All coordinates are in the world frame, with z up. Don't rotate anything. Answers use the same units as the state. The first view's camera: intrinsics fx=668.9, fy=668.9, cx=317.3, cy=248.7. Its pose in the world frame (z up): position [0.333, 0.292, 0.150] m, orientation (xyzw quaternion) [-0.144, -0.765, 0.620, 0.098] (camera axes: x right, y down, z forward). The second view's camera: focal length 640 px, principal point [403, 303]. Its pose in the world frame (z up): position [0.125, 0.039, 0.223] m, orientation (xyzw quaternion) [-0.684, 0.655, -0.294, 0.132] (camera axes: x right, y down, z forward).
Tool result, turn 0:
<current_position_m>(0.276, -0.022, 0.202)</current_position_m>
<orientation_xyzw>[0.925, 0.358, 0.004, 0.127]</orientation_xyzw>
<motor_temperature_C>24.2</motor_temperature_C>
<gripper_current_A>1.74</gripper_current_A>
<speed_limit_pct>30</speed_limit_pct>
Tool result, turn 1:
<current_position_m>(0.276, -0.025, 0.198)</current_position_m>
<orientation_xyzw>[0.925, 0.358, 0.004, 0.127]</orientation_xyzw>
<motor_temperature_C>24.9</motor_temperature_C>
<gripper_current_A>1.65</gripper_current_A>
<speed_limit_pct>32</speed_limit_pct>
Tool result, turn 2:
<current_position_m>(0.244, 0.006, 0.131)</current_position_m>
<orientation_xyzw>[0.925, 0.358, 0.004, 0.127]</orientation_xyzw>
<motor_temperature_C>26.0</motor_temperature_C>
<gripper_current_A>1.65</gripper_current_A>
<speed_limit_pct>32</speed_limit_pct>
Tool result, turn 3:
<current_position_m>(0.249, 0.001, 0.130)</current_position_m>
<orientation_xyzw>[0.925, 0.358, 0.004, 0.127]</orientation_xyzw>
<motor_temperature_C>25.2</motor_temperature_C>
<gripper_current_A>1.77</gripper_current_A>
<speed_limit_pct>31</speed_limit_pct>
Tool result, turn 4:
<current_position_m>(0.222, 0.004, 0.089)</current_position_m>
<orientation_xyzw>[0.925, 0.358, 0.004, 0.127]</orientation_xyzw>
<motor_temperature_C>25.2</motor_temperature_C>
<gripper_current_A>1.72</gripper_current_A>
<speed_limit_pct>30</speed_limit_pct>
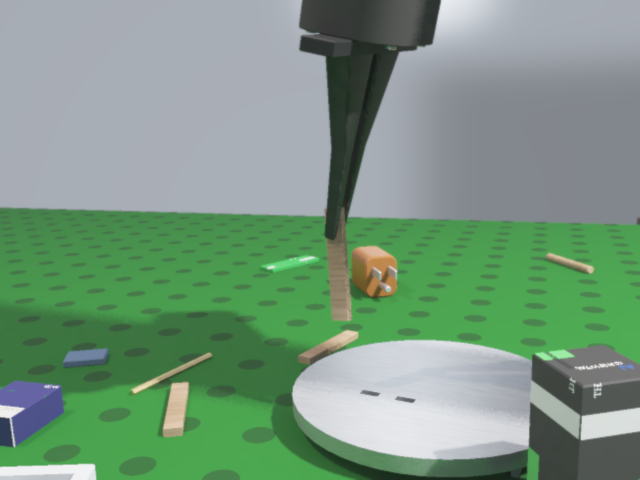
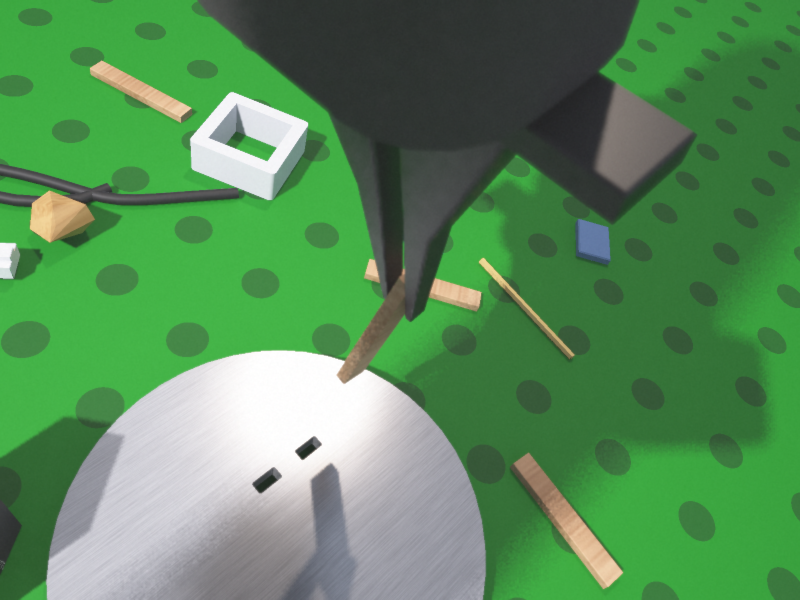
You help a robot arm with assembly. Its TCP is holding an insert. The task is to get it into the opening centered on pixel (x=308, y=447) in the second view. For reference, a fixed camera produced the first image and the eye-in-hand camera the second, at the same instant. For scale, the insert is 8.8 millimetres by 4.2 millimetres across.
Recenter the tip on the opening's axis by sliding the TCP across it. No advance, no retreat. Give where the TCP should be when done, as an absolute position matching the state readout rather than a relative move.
(0.212, 0.012, 0.089)

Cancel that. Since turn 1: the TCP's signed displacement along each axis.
(-0.054, 0.029, -0.109)
